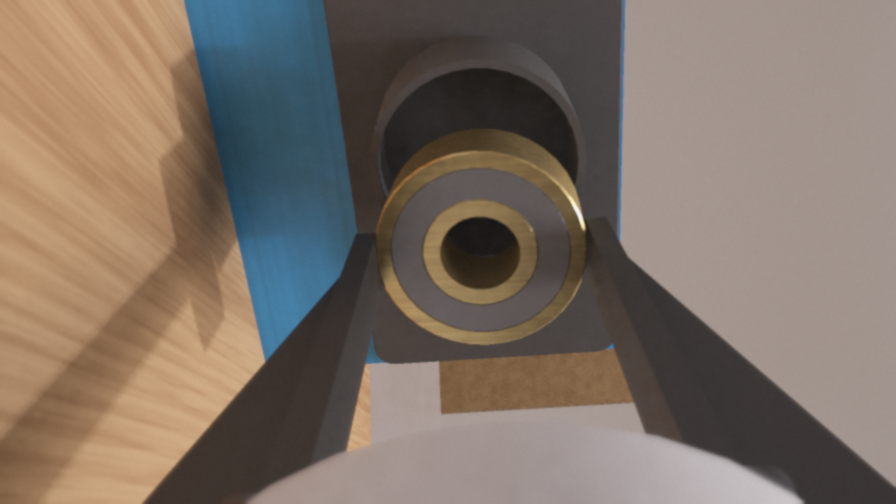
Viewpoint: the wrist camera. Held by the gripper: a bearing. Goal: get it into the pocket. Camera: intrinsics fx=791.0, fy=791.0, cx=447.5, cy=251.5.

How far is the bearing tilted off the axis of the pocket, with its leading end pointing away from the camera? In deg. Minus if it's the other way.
+3
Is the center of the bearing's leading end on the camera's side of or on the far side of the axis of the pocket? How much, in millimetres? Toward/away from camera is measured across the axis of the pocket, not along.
far side, 11.3 mm
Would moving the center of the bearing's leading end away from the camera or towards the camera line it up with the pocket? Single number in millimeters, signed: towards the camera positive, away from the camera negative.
+11.3
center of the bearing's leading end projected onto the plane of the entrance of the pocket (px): [482, 218]
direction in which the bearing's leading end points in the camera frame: [0.07, -0.41, 0.91]
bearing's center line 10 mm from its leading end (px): [480, 243]
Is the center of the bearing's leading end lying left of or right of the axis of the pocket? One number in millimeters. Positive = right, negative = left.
+0.1
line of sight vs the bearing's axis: 22 degrees
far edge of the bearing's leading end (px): [488, 308]
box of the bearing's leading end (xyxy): [386, 129, 580, 308]
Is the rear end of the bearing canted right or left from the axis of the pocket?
left
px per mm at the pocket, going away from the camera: 4.7
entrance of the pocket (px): [477, 167]
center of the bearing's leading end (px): [482, 223]
